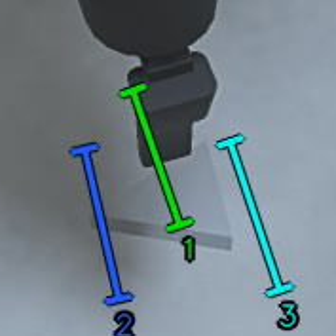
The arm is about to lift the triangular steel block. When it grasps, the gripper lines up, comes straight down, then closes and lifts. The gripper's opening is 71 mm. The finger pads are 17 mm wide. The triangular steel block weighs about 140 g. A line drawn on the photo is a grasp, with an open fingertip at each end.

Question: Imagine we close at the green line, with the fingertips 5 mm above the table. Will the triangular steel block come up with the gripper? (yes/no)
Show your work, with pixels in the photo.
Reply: Open fingertips: (132, 90) and (179, 225)
Way in: a finger hits the triangular steel block at (199, 213).
Answer: no
